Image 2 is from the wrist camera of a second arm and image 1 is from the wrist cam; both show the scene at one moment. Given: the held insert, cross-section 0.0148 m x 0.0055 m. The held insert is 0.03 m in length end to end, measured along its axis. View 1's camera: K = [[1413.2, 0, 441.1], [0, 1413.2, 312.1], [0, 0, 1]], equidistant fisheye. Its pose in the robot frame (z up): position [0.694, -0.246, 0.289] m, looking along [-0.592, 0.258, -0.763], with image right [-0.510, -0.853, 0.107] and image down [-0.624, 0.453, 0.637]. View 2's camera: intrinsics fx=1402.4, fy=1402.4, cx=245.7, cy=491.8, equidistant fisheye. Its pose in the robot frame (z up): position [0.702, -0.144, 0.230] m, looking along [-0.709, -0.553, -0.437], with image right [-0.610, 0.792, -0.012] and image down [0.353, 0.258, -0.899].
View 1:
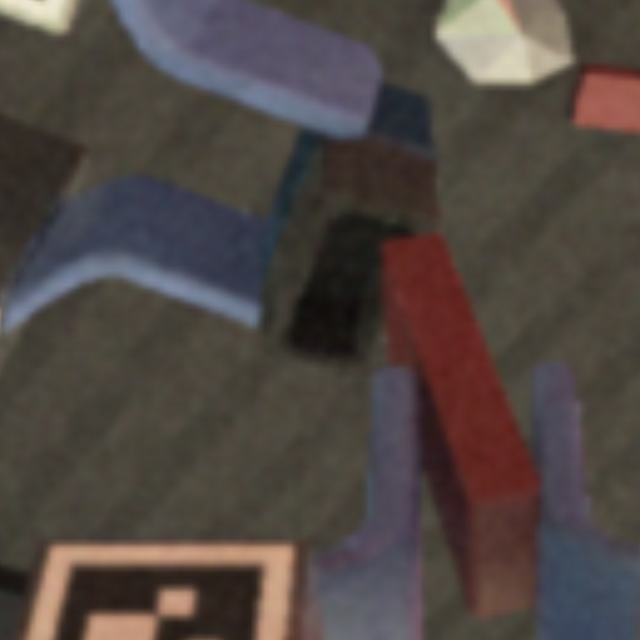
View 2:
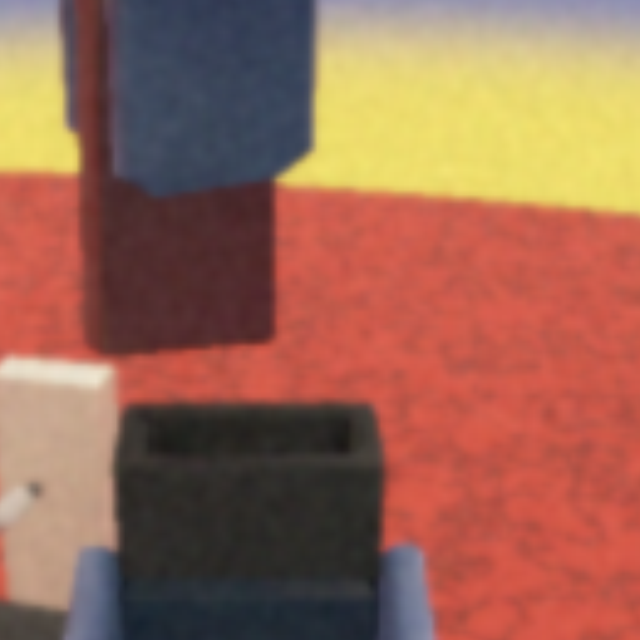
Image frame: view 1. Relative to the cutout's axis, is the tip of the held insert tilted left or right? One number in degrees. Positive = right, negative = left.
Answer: -11
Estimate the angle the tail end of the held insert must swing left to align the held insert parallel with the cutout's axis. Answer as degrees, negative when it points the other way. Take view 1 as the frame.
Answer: +11
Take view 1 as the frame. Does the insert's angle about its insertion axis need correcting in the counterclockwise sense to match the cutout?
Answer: No.
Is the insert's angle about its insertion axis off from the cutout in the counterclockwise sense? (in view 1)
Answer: Yes.
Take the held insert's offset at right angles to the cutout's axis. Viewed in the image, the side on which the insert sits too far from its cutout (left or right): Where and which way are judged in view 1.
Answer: Right
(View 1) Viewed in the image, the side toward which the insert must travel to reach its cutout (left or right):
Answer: Left
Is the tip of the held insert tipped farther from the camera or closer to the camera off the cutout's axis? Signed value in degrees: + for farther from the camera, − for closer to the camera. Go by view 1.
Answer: -4
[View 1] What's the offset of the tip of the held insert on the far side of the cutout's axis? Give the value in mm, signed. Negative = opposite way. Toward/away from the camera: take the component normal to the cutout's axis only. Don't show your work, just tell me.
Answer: -3.4
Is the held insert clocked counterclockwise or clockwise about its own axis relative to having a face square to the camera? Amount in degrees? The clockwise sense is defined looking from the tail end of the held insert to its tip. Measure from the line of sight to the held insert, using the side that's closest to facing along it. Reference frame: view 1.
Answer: clockwise, 12 degrees
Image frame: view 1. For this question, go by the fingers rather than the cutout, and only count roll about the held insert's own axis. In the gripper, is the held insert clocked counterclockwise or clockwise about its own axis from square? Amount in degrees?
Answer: clockwise, 1 degree
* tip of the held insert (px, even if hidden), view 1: (413, 297)
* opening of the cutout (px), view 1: (346, 292)
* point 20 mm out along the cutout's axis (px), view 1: (347, 444)
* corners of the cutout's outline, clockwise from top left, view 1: (336, 211), (417, 233), (355, 367), (280, 347)
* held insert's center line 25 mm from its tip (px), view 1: (490, 513)
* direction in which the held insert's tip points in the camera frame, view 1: [-0.25, -0.67, 0.70]
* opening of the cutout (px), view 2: (248, 429)
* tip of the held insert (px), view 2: (180, 345)
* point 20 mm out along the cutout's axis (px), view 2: (248, 182)
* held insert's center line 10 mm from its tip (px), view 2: (178, 219)
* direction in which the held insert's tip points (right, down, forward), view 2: [0.01, 0.96, 0.29]
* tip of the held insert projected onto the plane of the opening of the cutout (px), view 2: (181, 406)
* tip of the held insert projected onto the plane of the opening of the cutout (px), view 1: (410, 260)
